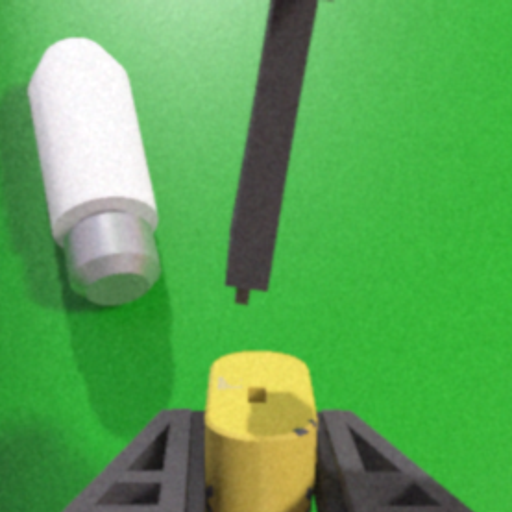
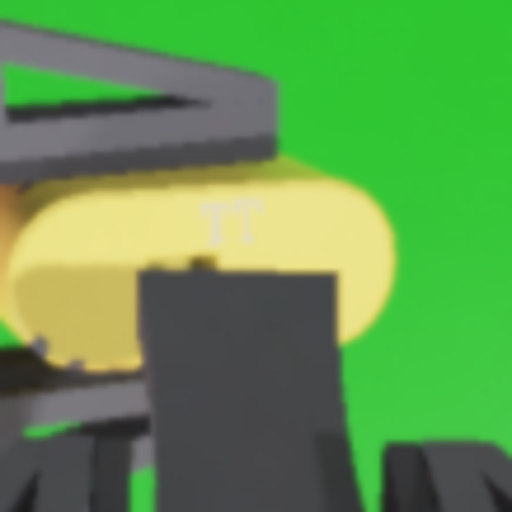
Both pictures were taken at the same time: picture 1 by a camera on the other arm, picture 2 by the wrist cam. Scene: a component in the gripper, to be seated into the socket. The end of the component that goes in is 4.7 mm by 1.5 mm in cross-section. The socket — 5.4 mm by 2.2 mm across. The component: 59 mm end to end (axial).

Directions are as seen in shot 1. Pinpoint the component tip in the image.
(241, 294)
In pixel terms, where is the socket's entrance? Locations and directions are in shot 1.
(256, 394)
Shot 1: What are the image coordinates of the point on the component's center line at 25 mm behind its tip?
(280, 71)
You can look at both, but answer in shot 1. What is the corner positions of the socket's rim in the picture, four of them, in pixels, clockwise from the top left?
(247, 385), (265, 386), (266, 402), (247, 402)
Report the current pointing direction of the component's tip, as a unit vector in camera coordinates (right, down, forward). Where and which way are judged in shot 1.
[-0.13, 0.74, 0.66]
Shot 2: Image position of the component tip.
(235, 277)
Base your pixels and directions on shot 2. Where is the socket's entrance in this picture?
(184, 271)
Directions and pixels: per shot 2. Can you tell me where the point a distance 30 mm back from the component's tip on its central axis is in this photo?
(251, 467)
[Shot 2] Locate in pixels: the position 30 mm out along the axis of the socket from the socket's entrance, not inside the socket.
(333, 371)
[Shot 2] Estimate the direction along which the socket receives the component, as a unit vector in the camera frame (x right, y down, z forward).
[-0.31, -0.30, 0.90]
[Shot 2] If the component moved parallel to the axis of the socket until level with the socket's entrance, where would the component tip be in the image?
(181, 243)
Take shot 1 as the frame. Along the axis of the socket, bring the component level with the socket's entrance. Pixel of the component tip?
(239, 394)
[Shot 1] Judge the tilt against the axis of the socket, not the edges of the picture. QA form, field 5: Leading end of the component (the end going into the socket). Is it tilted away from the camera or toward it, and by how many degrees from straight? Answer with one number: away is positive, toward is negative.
17°
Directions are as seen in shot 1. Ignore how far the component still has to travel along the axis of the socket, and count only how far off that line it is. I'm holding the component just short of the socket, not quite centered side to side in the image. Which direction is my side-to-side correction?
Rightward.
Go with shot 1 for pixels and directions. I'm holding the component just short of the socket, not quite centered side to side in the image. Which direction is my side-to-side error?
Leftward.
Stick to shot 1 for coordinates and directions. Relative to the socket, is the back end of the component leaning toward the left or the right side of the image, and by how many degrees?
Toward the right side, 8 degrees
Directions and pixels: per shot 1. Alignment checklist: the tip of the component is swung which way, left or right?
left
